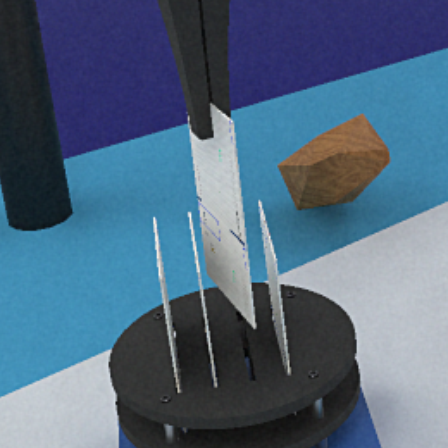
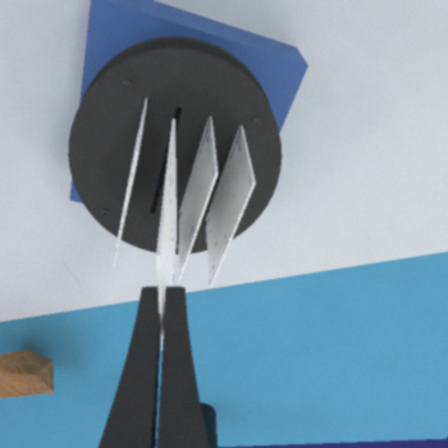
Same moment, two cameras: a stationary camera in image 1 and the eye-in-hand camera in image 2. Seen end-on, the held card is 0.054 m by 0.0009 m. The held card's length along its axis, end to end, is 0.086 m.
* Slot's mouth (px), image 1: (245, 344)
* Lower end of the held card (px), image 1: (230, 299)
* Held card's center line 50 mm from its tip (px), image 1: (217, 186)
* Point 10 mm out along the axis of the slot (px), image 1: (242, 323)
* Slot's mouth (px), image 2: (164, 164)
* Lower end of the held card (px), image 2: (175, 181)
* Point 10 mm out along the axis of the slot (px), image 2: (164, 174)
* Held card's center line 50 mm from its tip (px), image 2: (168, 252)
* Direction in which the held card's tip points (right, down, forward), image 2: [0.03, -0.72, 0.70]
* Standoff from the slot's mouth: 25.5 mm
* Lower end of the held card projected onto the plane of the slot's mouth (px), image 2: (175, 154)
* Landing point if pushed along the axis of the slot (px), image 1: (237, 353)
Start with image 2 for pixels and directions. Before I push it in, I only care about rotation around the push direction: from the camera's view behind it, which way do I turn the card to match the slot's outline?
Clockwise
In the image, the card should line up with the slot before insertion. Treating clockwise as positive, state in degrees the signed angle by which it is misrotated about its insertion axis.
-15°
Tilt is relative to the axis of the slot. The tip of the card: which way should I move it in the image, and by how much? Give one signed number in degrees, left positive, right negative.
2°
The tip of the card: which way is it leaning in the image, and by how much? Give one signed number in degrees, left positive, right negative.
-2°
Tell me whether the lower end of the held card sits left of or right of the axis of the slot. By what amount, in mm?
Right, 5.0 mm
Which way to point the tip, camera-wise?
Away from the camera.
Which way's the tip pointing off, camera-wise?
Toward the camera.
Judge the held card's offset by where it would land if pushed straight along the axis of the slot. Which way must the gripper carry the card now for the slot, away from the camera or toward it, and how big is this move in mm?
Away from the camera, 5.4 mm.
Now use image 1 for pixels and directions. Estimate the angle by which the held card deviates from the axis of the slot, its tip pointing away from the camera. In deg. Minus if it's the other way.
-2
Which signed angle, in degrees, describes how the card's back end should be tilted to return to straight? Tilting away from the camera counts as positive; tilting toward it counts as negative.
-2°
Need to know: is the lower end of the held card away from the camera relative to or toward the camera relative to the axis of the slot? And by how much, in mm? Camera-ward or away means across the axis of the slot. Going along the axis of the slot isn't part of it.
Toward, 6.4 mm
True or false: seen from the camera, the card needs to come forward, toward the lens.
False
